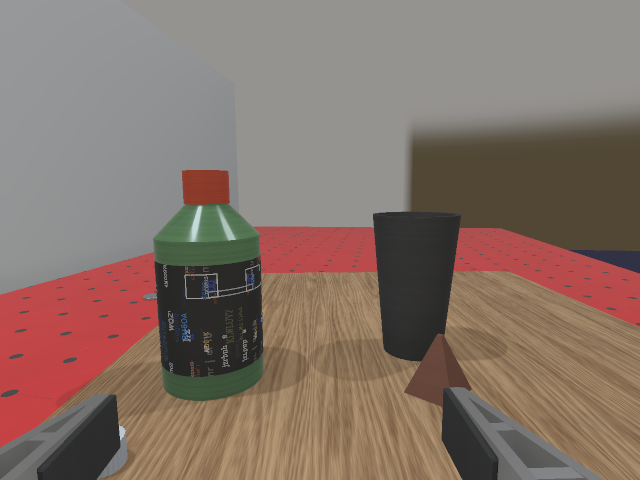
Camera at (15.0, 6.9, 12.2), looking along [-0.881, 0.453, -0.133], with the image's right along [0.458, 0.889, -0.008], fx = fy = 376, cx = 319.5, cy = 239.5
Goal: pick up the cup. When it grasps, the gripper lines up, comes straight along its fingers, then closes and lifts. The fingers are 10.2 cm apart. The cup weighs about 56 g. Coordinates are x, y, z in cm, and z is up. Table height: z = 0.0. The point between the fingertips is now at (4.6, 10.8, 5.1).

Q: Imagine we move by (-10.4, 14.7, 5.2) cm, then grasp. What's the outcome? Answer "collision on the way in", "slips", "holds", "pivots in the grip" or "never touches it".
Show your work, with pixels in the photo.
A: Open fingertips: (347, 216) and (488, 215)
Their height above the table: 10.3 cm
Way in: clear.
The fingers overlap it by 2.5 cm from their tips.
Width at the pads: 6.0 cm
Once gripped, the pads press on it about 20° from head-on.
Weight: about 56 g
Center of mass: (413, 284)
The pads can hold that.
Answer: holds
